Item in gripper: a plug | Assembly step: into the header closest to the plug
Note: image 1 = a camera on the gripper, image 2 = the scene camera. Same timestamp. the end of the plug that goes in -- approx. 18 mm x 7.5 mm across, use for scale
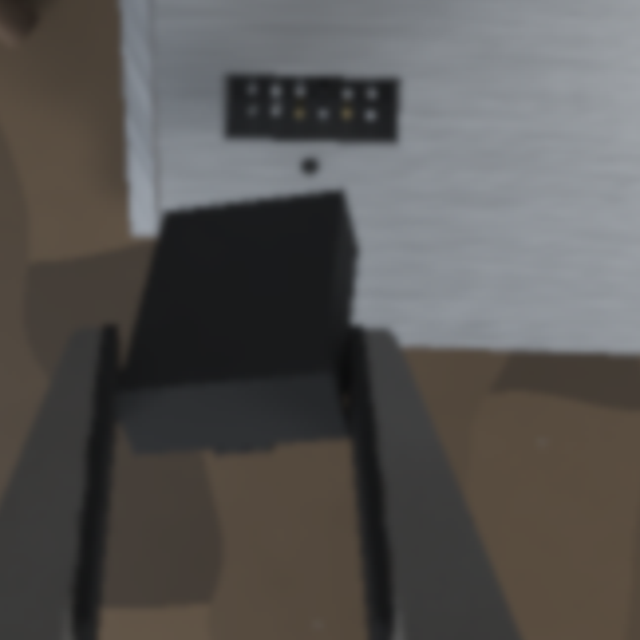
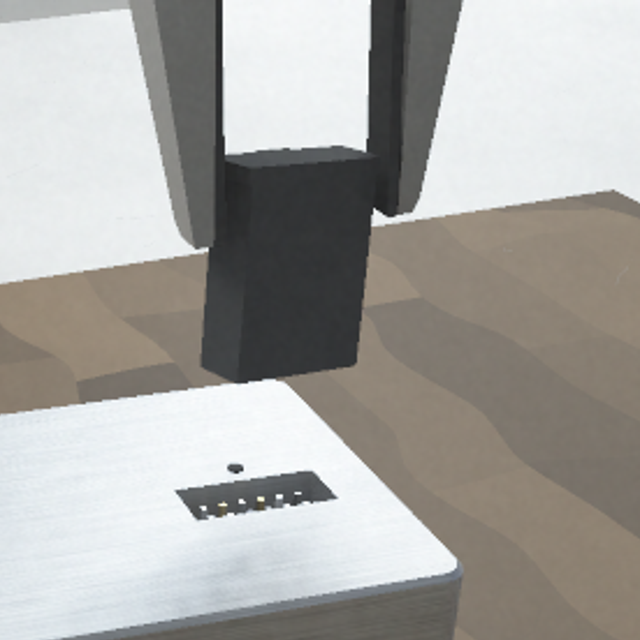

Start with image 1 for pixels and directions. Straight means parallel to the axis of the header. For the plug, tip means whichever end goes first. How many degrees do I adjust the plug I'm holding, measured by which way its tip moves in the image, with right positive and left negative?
-4°
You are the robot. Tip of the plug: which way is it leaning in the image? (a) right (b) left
a
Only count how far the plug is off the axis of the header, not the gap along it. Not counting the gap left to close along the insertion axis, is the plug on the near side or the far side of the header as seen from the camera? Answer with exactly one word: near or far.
far
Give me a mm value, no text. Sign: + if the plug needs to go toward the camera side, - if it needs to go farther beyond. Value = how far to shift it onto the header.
6
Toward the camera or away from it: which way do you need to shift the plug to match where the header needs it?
Toward
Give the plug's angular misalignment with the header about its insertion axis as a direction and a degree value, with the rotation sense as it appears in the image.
anticlockwise 14 deg
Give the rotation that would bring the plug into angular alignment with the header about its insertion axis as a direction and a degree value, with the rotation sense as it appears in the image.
clockwise 14 deg
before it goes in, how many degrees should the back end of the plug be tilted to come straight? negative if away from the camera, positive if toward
+7°
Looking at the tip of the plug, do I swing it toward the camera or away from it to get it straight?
Away
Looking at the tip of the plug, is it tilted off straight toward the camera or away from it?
Toward
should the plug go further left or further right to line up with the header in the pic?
further right
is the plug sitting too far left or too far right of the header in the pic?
too far left
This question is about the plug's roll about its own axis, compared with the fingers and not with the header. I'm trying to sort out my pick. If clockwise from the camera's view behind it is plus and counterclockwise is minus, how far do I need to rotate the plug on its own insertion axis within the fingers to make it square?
14°
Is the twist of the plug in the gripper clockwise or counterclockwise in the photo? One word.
counterclockwise
